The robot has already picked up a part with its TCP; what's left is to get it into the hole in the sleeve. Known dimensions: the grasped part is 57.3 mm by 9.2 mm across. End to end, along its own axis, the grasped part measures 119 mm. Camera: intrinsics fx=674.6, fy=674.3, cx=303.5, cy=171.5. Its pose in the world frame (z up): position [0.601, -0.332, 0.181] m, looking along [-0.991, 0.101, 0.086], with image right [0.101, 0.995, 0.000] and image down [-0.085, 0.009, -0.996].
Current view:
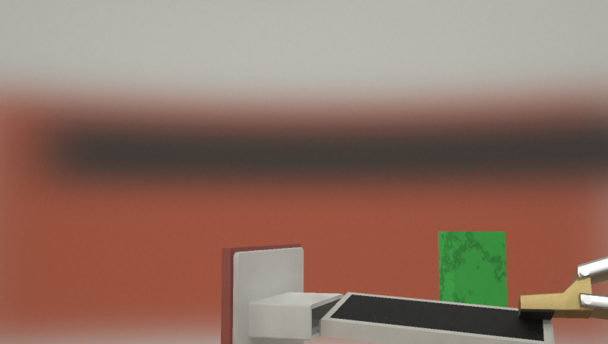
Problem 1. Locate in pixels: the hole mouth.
(328, 315)
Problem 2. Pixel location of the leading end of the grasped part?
(332, 312)
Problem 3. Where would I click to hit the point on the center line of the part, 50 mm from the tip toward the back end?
(419, 321)
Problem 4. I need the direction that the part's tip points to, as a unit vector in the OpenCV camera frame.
[-0.95, -0.04, 0.31]
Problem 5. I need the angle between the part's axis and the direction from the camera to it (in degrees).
75 degrees
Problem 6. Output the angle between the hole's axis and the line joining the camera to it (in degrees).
74 degrees
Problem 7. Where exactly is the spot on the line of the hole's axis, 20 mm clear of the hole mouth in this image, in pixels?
(362, 316)
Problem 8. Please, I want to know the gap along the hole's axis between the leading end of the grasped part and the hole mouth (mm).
1.1 mm
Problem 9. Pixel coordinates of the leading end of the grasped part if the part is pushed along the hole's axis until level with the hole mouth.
(331, 312)
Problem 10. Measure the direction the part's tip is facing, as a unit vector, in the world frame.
[-0.40, -0.91, 0.06]
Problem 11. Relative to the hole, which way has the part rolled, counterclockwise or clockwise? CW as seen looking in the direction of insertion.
counterclockwise
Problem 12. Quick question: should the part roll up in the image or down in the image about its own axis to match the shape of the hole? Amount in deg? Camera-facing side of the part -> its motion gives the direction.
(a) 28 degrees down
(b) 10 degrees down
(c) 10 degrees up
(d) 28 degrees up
c
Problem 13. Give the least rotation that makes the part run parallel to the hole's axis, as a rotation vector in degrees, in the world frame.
[3, -2, 0]
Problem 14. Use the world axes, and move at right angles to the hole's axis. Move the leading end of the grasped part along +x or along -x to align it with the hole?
+x
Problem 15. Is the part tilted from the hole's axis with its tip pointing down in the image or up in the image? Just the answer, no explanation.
up
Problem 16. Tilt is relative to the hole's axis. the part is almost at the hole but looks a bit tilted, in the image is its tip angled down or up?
its tip is angled up.
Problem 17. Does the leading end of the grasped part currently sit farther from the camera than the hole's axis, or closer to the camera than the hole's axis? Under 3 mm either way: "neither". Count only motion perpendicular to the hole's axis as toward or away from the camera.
farther
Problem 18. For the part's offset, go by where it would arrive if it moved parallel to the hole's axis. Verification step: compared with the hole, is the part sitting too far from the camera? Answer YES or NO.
YES
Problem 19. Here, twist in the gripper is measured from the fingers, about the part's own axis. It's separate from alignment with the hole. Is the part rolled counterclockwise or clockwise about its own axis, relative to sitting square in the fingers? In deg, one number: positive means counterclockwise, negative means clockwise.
30
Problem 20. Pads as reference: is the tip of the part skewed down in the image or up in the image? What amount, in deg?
up, 5 degrees
